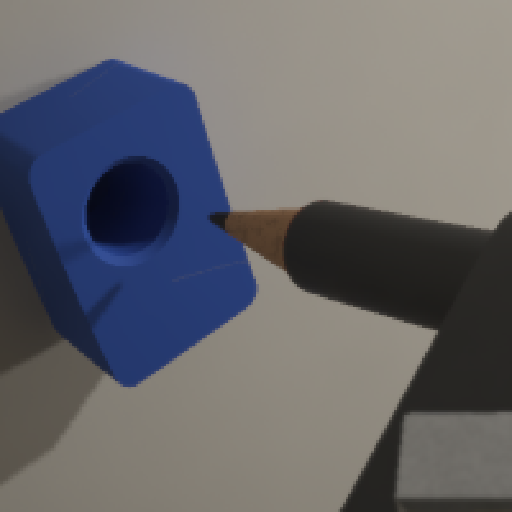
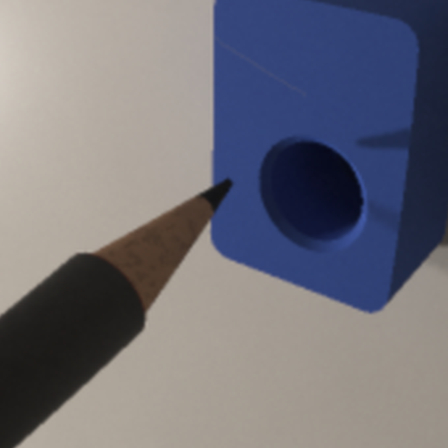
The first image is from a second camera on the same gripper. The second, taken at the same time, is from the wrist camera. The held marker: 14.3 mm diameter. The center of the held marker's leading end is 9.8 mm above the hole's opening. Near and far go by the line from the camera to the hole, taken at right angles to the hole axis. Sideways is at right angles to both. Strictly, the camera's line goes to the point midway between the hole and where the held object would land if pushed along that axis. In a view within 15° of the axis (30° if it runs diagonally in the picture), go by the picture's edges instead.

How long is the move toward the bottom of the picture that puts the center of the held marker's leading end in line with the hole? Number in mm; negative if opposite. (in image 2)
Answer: 9.5
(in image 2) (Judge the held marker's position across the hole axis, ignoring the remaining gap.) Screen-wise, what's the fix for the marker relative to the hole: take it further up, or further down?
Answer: Take it further down on the screen.
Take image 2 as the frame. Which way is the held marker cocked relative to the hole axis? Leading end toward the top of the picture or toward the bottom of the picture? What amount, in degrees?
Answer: 6° up
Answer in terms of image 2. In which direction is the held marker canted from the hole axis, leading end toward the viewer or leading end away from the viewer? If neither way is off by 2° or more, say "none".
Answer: toward
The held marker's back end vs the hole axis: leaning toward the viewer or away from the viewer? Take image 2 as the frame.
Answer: away
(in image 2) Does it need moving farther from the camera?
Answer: No.
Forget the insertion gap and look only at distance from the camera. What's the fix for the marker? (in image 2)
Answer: Move it toward the camera.
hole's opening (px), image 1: [131, 211]
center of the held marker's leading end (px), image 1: [211, 217]
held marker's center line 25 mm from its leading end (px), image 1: [296, 240]
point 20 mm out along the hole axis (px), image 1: [194, 247]
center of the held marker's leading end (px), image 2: [229, 182]
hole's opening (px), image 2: [311, 195]
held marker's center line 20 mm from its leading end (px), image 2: [153, 252]
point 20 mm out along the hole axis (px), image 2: [246, 248]
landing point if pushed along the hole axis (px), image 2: [261, 159]
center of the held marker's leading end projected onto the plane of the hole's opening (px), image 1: [180, 202]
